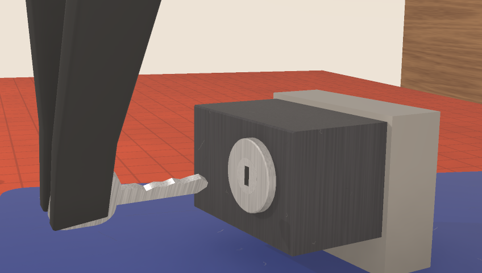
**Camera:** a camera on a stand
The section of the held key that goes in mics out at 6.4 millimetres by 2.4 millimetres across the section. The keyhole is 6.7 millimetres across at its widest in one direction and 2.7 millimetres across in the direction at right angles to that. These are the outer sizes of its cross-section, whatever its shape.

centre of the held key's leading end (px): (205, 182)
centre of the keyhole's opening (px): (246, 176)
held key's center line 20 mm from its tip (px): (149, 190)
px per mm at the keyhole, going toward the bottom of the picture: 3.0
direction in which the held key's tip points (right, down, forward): [0.85, -0.09, 0.52]
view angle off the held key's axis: 61.6 deg
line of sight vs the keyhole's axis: 58.3 deg
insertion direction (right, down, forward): [0.85, -0.09, 0.52]
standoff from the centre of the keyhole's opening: 15.6 mm
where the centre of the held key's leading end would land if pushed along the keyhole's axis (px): (246, 176)

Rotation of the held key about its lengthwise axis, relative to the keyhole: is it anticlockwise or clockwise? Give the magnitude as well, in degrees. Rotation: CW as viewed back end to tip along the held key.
28.1 deg clockwise

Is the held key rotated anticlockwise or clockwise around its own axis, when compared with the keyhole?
clockwise

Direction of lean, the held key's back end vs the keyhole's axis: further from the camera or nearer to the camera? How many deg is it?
0.0 deg

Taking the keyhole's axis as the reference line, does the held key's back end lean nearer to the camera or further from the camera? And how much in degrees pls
0.0 deg
